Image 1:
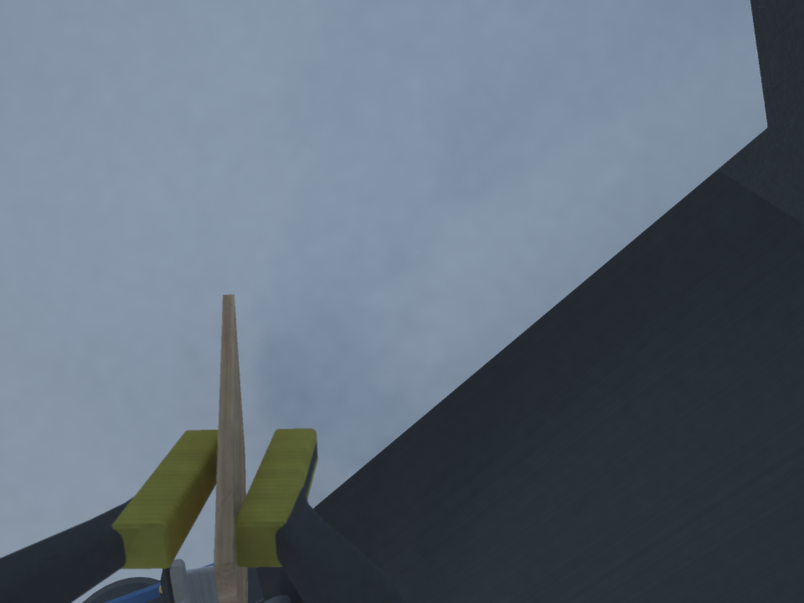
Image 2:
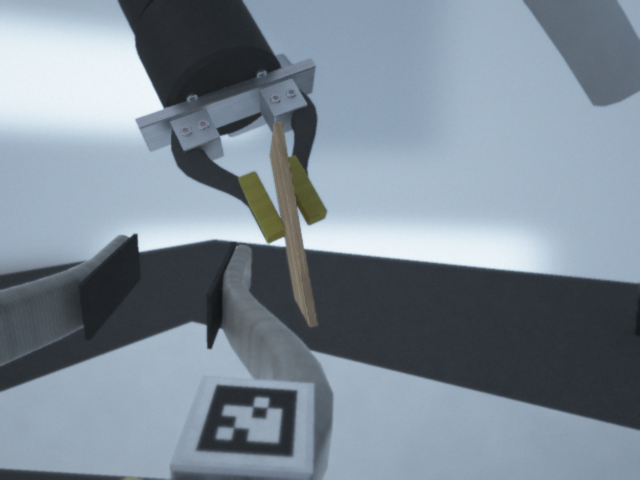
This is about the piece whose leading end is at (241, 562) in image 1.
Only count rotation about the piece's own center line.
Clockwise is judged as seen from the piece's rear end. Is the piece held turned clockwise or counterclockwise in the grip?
Counterclockwise
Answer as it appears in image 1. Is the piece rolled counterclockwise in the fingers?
Yes
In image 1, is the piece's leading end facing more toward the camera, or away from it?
Away
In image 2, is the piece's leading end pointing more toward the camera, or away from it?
Toward
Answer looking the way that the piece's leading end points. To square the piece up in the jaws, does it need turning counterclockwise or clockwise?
Clockwise
